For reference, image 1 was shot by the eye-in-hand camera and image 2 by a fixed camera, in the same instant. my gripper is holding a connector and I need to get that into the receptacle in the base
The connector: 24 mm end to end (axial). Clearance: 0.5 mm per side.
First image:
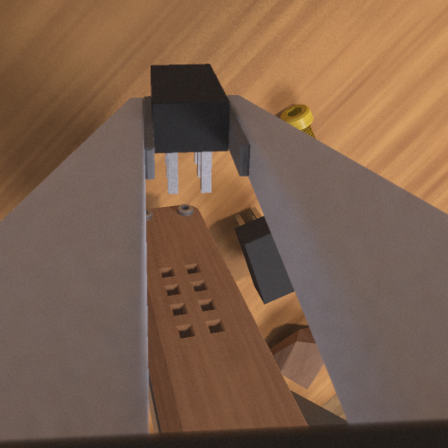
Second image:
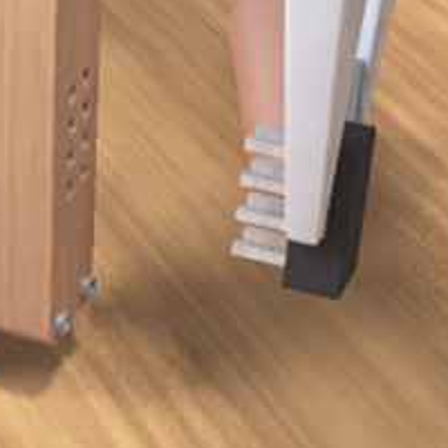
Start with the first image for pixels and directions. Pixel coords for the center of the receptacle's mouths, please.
(189,297)

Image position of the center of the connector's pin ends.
(185,168)

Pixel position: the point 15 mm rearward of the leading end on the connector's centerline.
(185,116)

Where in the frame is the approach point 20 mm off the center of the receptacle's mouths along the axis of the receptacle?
(189,236)

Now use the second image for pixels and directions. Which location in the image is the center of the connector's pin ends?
(245,188)

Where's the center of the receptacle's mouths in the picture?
(79,132)

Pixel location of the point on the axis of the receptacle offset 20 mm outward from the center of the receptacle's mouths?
(166,151)

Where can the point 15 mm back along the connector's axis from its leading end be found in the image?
(313,203)

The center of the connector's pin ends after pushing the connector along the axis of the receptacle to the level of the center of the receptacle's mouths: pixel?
(79,150)

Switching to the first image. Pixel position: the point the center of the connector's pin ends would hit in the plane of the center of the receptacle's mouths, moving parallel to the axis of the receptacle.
(185,286)

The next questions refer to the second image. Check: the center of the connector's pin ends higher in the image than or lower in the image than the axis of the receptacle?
Lower

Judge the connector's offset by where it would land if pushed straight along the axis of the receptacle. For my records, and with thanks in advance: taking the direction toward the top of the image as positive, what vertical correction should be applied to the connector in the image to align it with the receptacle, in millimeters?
+3.9 mm

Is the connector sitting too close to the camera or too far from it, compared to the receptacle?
Too far

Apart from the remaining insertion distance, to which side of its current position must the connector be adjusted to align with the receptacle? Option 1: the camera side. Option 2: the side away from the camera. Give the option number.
1

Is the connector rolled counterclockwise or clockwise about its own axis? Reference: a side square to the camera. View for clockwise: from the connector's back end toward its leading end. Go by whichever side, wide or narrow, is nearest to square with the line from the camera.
Counterclockwise

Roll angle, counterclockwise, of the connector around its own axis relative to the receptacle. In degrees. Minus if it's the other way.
-9

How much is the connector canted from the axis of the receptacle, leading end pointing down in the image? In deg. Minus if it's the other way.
0
